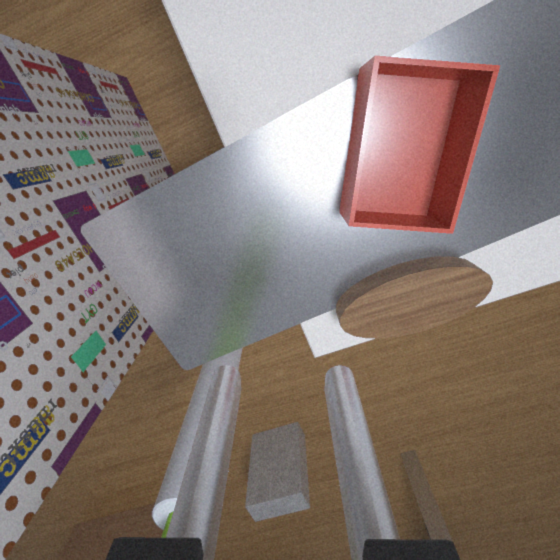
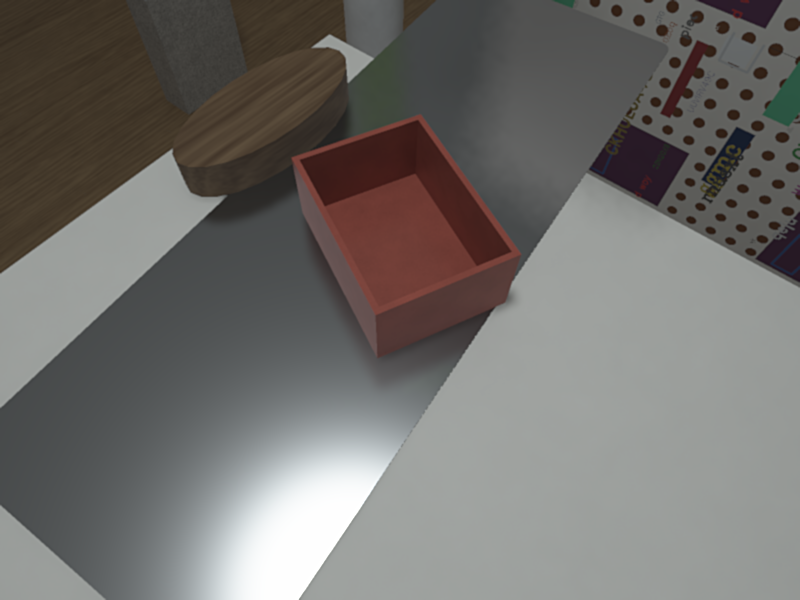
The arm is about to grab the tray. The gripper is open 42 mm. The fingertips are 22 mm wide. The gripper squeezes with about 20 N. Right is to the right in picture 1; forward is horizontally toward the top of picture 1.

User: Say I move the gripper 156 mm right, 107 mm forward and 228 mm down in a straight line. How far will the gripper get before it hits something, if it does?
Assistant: About 223 mm
